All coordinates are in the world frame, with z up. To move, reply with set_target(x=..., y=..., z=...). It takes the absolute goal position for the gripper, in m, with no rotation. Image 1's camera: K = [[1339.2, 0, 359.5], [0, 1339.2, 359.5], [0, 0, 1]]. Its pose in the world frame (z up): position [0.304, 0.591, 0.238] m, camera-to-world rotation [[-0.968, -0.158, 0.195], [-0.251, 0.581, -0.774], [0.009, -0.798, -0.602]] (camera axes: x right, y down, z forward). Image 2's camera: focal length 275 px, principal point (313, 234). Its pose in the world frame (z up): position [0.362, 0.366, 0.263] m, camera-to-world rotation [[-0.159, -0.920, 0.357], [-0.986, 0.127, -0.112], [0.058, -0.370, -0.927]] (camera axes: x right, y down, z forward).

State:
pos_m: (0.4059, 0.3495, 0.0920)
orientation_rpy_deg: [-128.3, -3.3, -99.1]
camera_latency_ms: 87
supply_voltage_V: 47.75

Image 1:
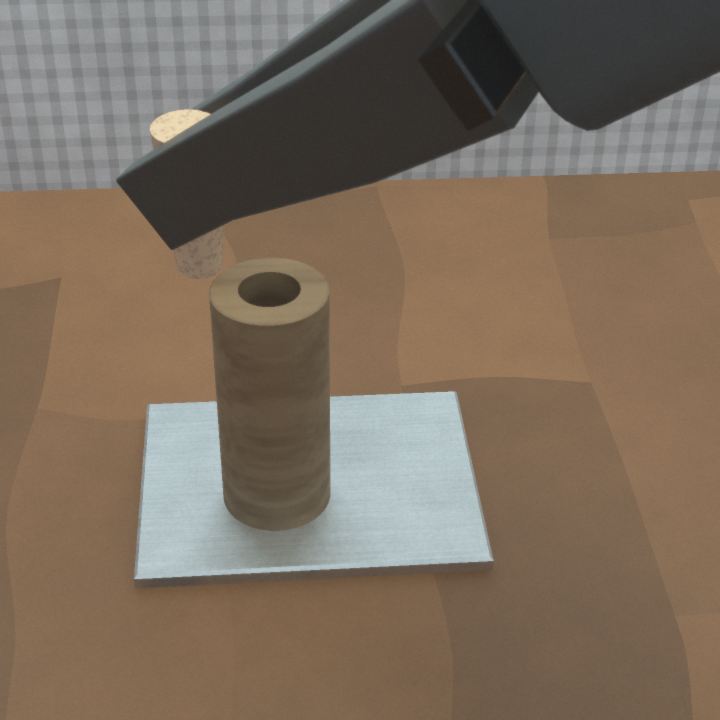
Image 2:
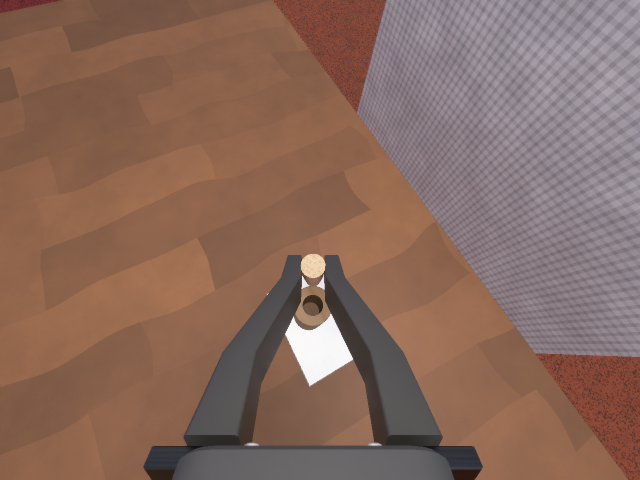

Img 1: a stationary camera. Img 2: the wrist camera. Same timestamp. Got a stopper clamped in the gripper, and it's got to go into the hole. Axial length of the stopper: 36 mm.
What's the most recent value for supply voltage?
47.75 V
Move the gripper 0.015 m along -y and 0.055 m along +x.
set_target(x=0.4609, y=0.3345, z=0.0920)
